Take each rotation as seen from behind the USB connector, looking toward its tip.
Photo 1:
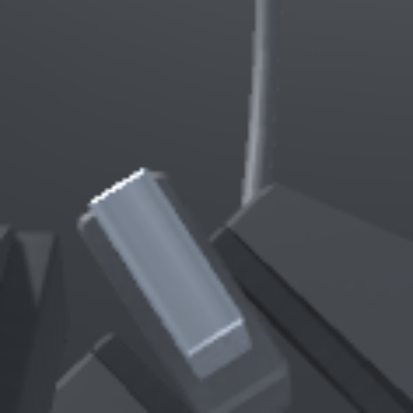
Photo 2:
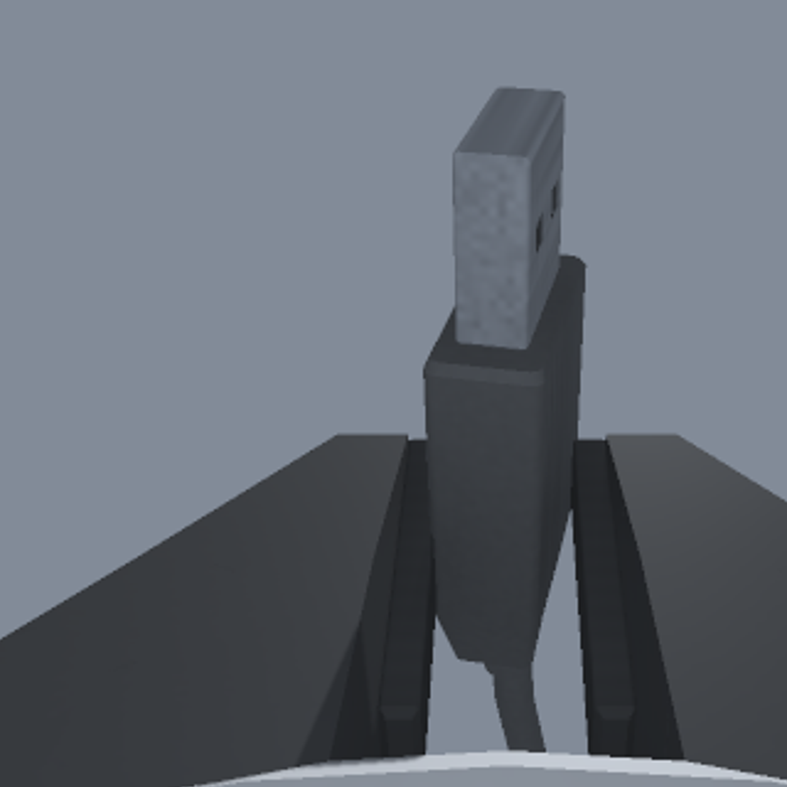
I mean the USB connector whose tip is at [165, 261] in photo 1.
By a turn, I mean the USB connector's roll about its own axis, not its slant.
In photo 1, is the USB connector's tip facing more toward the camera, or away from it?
toward
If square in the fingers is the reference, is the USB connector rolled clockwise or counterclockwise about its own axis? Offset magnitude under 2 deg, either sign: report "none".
counterclockwise
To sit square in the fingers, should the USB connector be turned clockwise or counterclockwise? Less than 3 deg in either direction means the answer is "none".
clockwise
